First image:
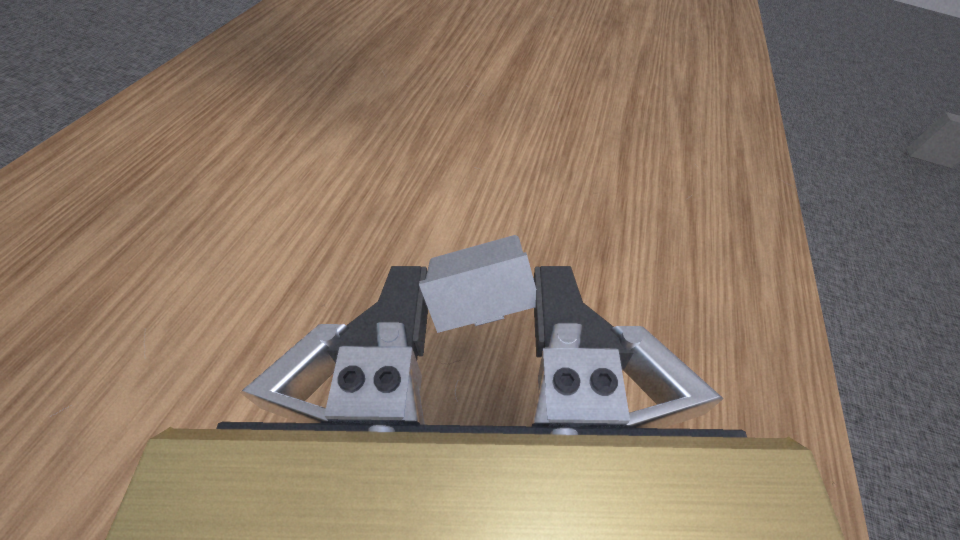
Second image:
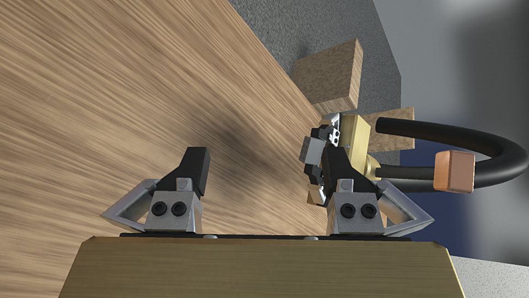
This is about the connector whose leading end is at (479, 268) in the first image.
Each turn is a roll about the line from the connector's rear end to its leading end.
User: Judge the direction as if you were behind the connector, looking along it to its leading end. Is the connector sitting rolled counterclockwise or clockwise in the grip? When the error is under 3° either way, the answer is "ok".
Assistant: Counterclockwise

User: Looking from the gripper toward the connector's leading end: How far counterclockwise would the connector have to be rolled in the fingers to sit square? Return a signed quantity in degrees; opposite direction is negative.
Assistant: -15
